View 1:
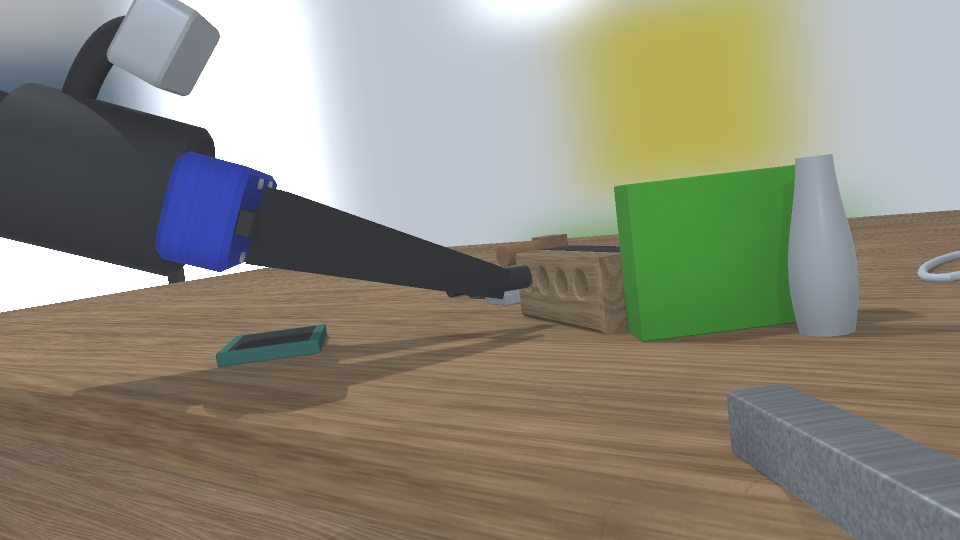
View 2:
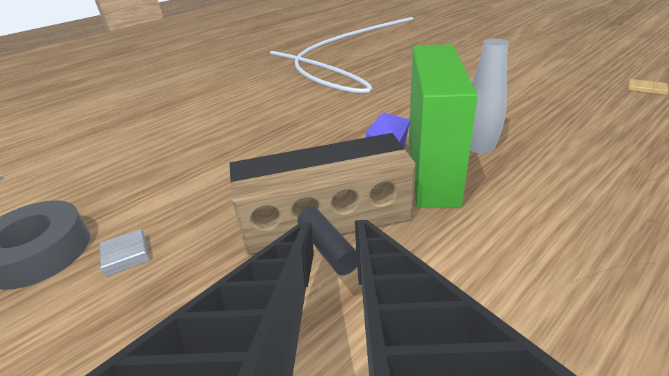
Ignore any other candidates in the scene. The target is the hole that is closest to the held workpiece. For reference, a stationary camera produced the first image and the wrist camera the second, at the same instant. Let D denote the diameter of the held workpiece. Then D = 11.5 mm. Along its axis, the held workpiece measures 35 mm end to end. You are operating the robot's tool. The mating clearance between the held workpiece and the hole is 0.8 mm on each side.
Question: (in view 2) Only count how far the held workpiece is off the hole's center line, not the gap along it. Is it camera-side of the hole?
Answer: Yes.
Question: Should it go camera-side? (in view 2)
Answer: No.
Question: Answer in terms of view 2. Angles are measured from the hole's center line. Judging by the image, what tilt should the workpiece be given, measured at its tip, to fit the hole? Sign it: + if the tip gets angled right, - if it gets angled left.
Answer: 16°
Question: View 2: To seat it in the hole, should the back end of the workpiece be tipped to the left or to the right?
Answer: left
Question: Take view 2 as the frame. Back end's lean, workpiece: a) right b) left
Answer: a
